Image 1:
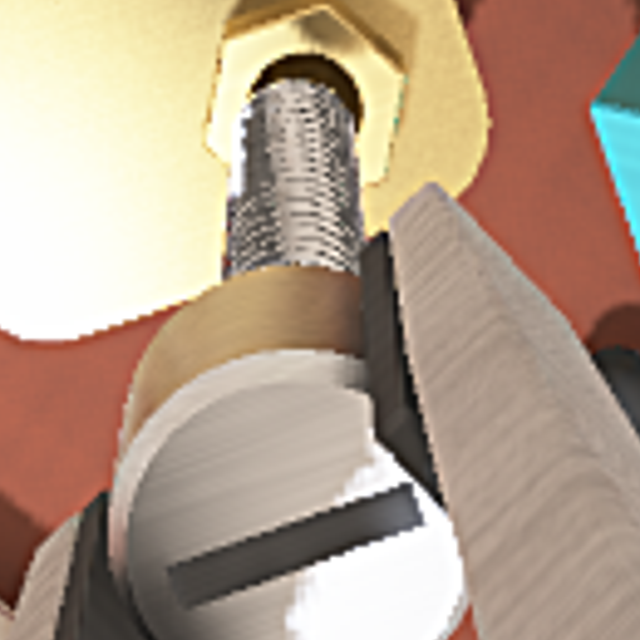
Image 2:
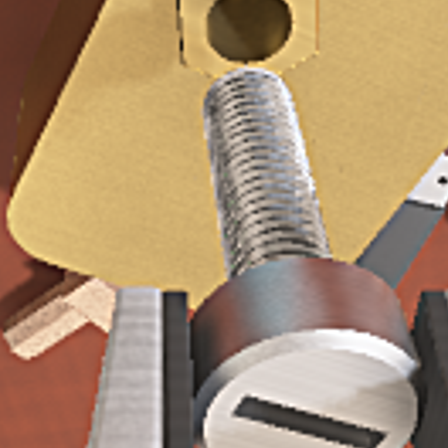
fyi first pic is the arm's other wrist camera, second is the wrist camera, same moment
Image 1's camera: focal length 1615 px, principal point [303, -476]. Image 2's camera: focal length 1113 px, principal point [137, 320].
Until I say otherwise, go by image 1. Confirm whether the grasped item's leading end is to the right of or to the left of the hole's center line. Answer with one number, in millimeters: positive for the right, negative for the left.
-1
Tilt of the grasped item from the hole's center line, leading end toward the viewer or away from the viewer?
Toward
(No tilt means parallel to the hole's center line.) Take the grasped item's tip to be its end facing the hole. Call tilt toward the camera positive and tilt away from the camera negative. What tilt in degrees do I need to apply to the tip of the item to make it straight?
-4°
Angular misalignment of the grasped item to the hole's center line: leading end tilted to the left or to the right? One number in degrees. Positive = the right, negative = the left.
0
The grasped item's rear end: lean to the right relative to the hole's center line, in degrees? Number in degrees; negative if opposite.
0
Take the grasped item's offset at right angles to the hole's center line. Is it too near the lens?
Yes
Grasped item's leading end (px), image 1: [294, 138]
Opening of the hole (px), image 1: [304, 110]
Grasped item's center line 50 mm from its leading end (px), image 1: [296, 481]
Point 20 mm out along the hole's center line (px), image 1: [305, 189]
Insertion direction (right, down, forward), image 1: [0.00, 0.01, 1.00]
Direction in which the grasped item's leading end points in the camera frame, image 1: [-0.01, -0.06, 1.00]
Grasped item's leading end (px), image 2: [246, 104]
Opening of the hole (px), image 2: [248, 25]
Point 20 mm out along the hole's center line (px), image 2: [259, 111]
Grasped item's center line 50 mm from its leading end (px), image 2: [301, 379]
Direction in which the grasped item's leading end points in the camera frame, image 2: [-0.04, -0.69, 0.73]
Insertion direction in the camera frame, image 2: [0.00, -0.72, 0.69]
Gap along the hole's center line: 15 mm
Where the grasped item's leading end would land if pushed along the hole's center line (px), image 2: [239, 42]
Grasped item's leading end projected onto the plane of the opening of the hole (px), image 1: [294, 85]
